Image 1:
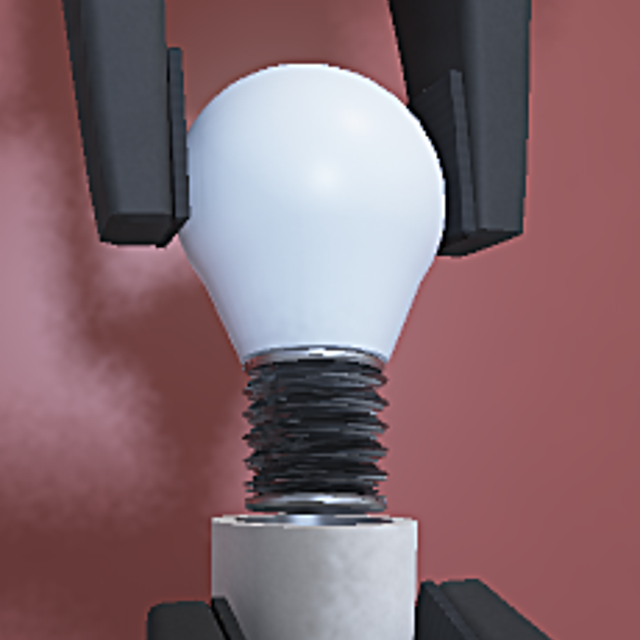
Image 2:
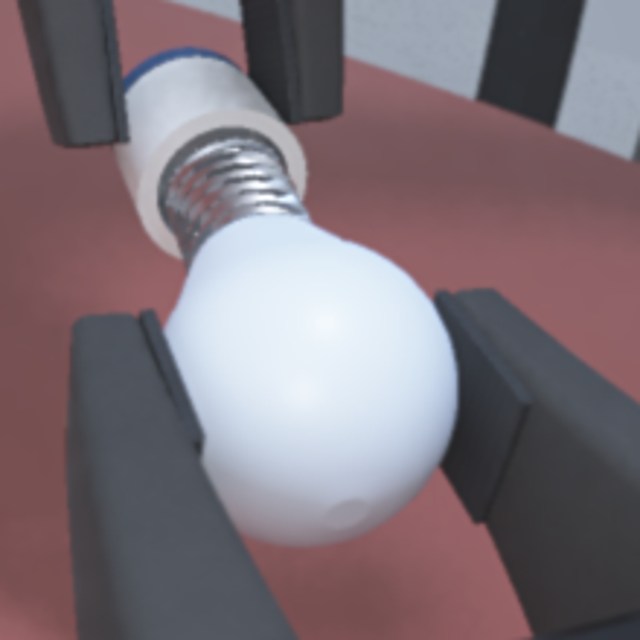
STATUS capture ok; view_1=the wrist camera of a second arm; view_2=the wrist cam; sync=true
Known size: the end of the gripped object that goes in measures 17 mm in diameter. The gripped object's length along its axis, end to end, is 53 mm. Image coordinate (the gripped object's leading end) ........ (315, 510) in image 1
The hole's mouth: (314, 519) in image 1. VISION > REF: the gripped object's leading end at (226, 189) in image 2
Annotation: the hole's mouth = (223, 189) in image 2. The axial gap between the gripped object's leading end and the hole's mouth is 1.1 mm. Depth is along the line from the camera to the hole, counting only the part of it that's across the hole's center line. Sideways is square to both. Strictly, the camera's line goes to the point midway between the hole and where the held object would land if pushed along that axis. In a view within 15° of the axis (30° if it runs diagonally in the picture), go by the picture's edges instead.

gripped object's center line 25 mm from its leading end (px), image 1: (312, 294)
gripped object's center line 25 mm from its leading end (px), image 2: (275, 316)
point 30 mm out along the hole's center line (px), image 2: (298, 321)
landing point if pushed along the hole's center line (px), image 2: (224, 185)
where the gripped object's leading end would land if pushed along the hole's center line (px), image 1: (315, 520)

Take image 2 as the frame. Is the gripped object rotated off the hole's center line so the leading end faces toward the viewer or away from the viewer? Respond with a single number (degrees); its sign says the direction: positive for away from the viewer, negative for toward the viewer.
-4

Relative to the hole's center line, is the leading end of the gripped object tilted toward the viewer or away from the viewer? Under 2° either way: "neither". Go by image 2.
toward

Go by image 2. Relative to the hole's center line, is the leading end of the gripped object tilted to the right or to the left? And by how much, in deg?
right, 5°

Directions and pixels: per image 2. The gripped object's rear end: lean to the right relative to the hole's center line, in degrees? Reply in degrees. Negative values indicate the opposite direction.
-5
